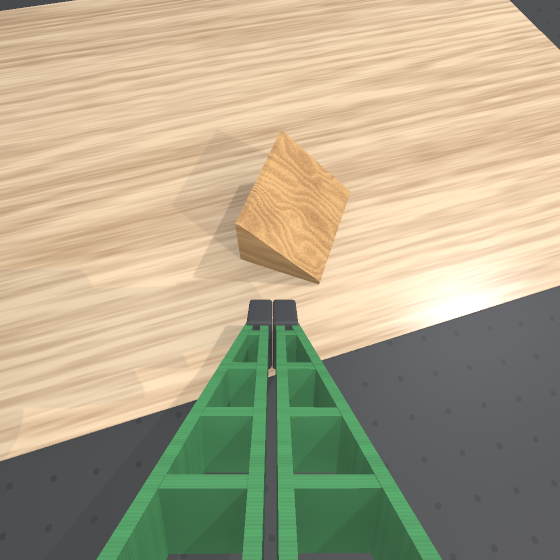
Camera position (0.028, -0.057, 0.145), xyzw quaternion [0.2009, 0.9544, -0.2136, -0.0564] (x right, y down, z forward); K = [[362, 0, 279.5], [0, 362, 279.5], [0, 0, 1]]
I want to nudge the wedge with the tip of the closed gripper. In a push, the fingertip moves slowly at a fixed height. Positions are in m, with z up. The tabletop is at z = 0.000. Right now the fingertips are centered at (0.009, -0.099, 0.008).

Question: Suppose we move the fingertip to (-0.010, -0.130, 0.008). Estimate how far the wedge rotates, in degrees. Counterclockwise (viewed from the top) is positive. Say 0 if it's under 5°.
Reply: 0
